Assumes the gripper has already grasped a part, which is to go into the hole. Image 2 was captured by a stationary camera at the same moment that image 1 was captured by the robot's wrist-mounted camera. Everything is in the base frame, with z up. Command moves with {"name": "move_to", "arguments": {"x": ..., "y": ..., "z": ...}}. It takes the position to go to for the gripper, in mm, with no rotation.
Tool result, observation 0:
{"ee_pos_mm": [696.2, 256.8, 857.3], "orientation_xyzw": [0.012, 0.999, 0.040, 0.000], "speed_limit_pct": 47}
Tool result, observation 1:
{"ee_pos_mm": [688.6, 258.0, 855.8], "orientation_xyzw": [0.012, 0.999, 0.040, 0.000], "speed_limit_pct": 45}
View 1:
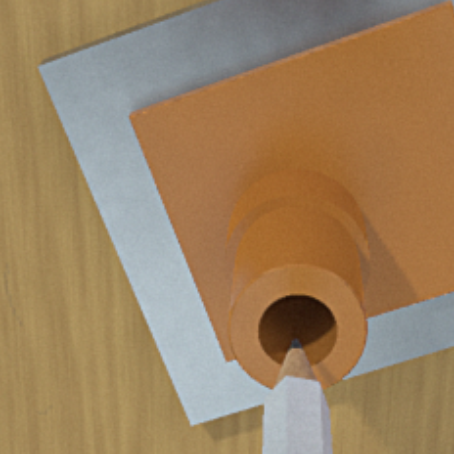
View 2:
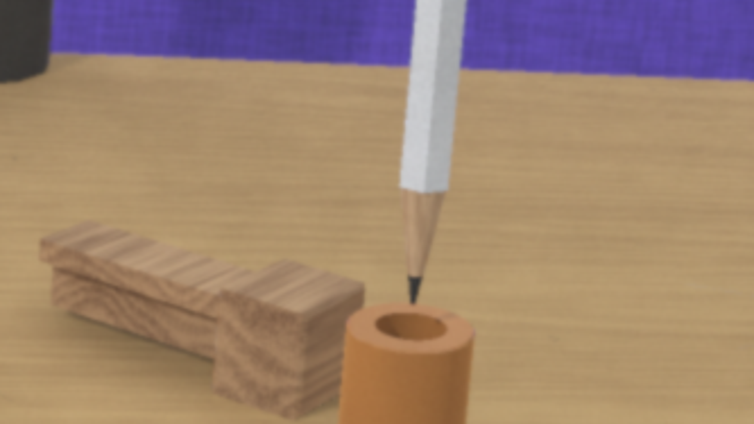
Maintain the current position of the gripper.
{"name": "move_to", "arguments": {"x": 688.6, "y": 258.0, "z": 855.8}}

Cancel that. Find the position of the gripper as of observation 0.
[696.2, 256.8, 857.3]
